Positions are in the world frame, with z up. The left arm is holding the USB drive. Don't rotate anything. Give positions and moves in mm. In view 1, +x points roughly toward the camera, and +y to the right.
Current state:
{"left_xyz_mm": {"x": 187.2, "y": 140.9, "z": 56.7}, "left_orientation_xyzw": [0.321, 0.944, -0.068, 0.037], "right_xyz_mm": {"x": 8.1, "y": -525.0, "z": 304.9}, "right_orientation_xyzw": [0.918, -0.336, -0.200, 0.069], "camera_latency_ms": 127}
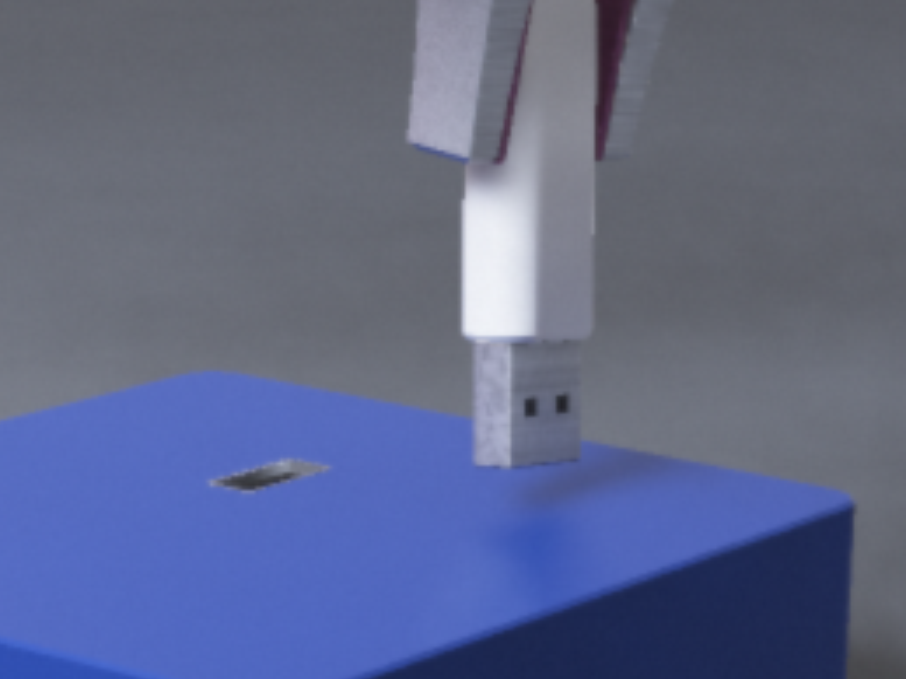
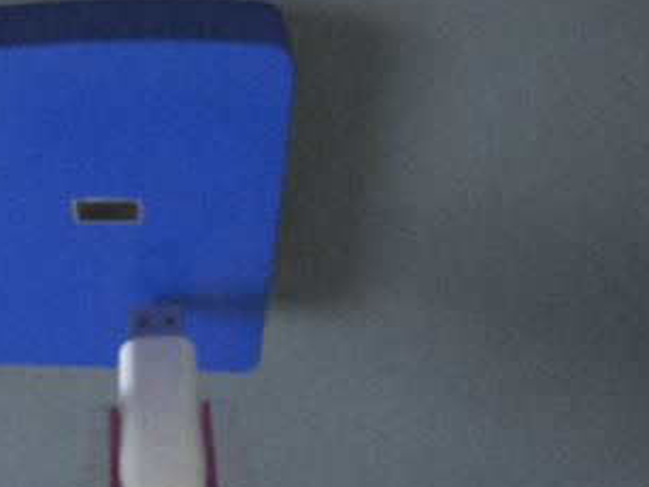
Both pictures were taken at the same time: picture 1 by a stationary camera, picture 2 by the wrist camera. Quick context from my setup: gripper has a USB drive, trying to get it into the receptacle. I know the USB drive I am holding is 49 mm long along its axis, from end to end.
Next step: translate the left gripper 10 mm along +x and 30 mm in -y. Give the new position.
{"x": 197.2, "y": 110.9, "z": 56.7}
